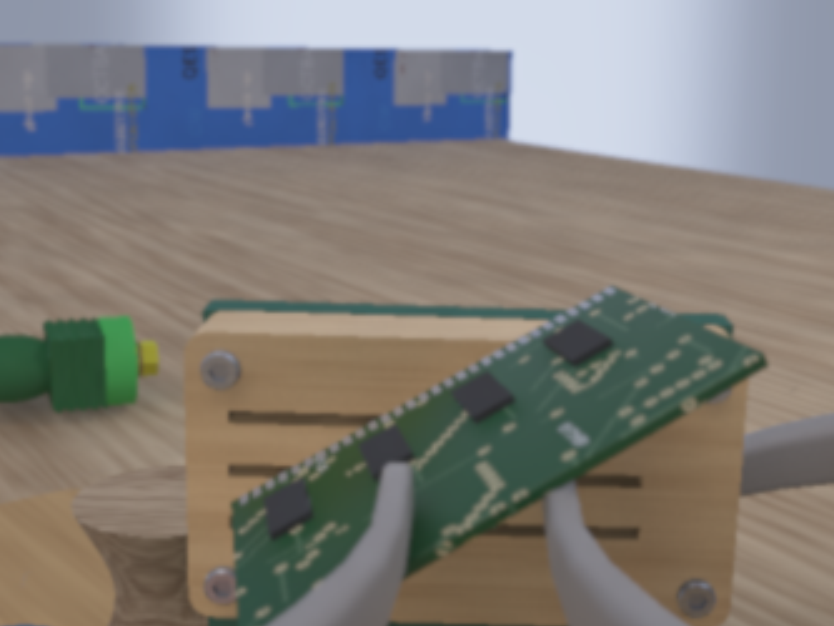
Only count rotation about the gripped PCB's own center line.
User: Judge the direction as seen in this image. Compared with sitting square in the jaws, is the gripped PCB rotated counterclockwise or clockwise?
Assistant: Counterclockwise

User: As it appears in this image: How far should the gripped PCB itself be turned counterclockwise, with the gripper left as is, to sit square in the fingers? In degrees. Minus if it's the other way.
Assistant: -28

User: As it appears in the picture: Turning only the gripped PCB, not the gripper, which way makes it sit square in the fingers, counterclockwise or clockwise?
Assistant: Clockwise
